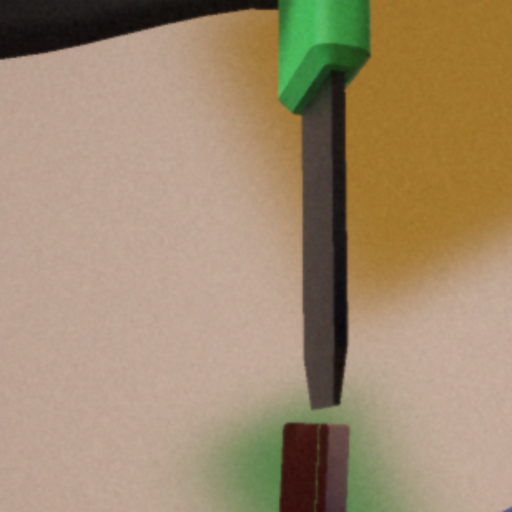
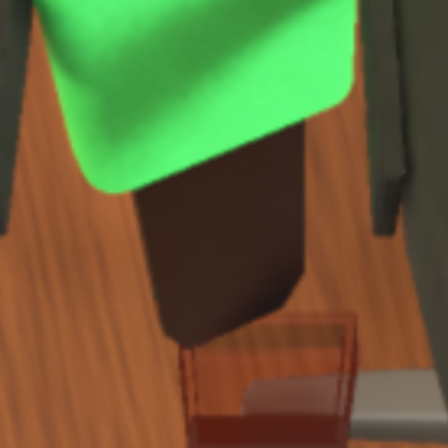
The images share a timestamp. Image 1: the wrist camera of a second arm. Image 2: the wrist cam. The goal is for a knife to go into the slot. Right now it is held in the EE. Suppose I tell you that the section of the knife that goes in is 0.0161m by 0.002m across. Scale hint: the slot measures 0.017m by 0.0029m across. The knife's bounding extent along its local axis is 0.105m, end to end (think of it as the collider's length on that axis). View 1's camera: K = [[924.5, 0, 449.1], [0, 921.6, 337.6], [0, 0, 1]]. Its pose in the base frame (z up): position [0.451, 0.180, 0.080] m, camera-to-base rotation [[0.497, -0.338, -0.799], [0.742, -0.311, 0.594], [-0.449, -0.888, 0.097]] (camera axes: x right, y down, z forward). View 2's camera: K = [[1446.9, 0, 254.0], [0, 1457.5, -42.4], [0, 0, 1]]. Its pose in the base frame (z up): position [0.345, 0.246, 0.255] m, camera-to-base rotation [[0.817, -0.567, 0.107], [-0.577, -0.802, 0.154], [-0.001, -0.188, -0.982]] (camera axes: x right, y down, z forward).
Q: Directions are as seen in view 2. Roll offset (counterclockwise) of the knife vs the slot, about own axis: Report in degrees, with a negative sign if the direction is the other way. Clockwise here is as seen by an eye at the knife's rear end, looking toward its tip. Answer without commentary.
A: 24.4

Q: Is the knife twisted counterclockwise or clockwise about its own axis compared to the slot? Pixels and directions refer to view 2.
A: Counterclockwise
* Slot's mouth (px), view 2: (268, 335)

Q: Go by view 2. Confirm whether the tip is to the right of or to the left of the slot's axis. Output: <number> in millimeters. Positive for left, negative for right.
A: 4

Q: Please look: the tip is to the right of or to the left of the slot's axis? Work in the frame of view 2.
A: Left
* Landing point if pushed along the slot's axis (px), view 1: (324, 423)
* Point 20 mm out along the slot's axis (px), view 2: (269, 247)
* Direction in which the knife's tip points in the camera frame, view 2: [0.03, 0.59, 0.81]
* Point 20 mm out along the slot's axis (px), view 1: (325, 275)
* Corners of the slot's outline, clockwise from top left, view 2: (192, 322), (344, 322), (345, 347), (191, 347)
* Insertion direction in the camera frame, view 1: [-0.03, 0.99, -0.10]
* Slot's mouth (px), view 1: (319, 423)
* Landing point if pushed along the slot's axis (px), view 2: (234, 334)
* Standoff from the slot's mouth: 2 mm

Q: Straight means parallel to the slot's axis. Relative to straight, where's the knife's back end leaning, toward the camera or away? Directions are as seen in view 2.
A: It's leaning toward the camera.

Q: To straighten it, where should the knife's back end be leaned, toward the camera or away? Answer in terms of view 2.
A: It should be leaned away from the camera.
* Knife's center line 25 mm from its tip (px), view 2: (224, 224)
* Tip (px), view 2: (234, 325)
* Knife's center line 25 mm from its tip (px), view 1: (323, 230)

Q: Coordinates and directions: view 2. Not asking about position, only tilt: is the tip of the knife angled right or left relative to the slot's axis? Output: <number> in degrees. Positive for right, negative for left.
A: 1.6

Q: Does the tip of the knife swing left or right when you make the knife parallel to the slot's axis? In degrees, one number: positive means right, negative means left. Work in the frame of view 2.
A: -1.6
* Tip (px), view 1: (325, 407)

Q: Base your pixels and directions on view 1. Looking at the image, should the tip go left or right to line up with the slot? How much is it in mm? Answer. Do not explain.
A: 1 mm left

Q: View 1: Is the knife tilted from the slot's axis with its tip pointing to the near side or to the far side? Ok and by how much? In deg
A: 2.0 deg to the near side

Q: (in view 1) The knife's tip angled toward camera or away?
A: toward
